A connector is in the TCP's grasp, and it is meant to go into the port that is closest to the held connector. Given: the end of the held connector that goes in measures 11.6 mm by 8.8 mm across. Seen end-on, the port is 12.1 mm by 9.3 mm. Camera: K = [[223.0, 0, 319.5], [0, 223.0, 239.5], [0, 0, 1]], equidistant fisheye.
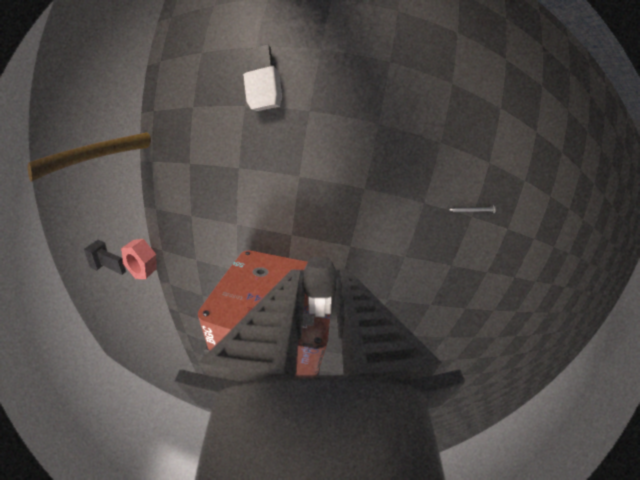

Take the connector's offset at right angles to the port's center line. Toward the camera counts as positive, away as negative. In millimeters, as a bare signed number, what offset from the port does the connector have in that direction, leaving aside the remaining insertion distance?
-4.7
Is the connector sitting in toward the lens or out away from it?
out
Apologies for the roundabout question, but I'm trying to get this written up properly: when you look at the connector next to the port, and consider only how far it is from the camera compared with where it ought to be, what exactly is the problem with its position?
It's too far from the camera
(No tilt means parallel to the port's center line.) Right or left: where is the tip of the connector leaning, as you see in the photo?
right
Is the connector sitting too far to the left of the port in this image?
No
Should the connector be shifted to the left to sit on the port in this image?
Yes
